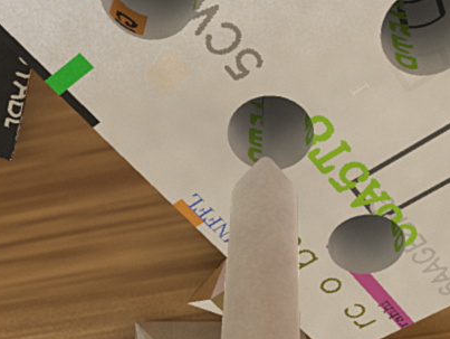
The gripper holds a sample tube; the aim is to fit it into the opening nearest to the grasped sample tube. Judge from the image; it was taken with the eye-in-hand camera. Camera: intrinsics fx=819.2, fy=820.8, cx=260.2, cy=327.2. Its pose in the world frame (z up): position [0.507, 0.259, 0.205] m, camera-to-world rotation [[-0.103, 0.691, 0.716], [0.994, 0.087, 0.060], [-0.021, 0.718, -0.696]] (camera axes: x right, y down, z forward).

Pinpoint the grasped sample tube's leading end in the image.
(265, 163)

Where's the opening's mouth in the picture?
(270, 134)

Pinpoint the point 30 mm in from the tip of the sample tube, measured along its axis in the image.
(261, 291)

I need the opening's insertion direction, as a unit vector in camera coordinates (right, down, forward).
[0.02, -0.72, 0.70]

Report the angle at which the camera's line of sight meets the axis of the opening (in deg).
32.7 deg

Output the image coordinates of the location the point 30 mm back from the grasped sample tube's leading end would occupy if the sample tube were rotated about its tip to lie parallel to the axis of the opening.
(261, 291)

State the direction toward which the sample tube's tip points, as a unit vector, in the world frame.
[0.00, 0.00, -1.00]

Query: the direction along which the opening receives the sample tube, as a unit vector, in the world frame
[0.00, 0.00, -1.00]

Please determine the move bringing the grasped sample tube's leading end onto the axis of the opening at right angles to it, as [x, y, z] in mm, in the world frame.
[-4.3, 0.3, 0.0]

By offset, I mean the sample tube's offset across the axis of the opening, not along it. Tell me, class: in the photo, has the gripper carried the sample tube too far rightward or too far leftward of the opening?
It has carried it too far leftward.

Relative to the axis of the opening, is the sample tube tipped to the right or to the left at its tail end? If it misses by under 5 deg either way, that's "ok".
ok

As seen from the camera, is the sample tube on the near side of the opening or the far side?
far

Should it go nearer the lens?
Yes

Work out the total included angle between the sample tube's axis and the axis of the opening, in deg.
0.0 deg
